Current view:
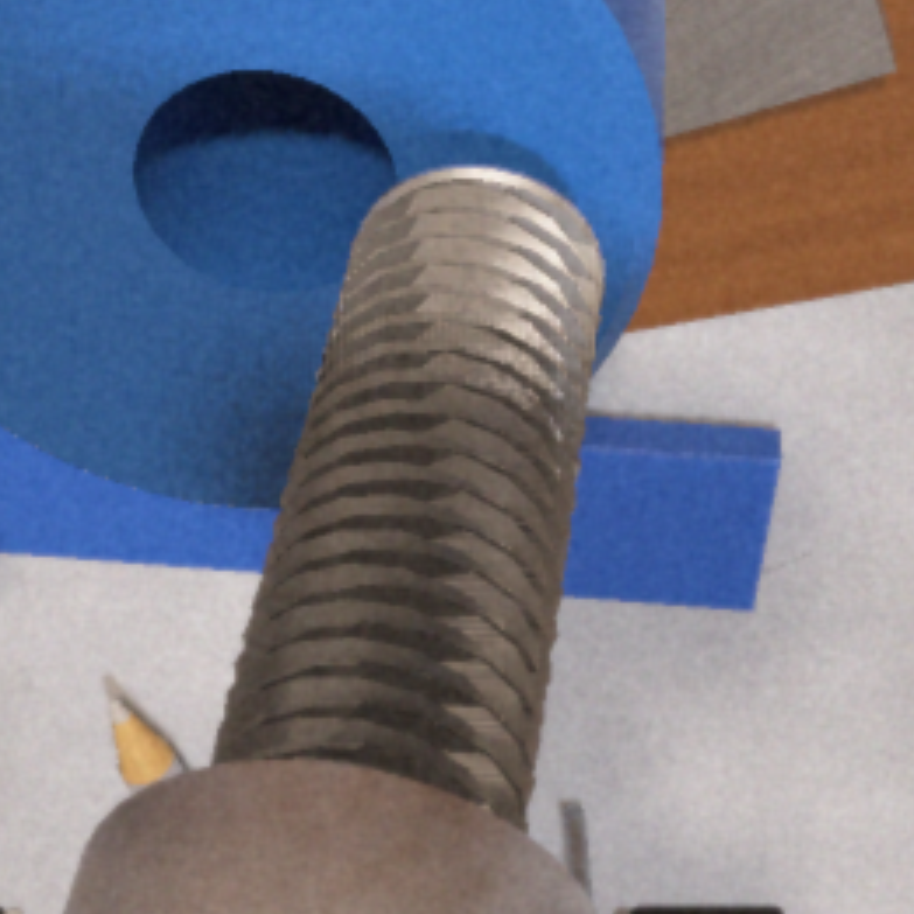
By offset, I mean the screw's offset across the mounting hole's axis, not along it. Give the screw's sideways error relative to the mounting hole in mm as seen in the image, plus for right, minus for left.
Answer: +17.4 mm
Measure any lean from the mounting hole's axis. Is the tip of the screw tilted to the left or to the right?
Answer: The tip is tilted to the right.
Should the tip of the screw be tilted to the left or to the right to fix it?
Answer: The tip should be tilted to the left.
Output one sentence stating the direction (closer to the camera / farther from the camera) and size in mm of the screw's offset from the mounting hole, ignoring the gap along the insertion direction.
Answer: The screw is 0.7 mm farther from the camera.
